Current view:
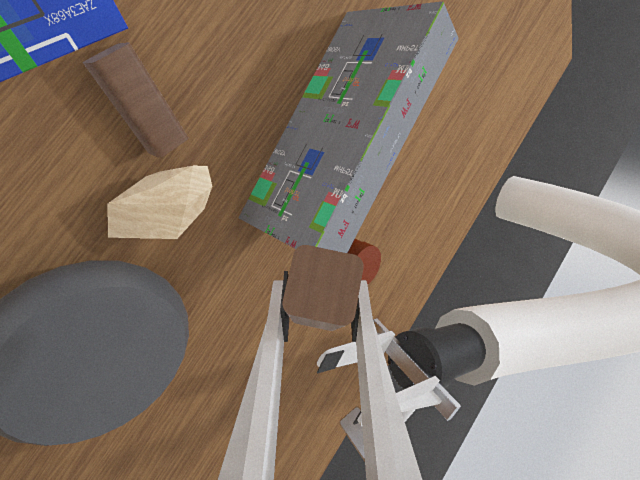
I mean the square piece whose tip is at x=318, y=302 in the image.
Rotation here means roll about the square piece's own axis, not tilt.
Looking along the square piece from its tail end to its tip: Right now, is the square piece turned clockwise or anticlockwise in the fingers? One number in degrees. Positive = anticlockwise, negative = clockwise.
-12

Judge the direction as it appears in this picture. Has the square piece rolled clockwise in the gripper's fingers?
Yes
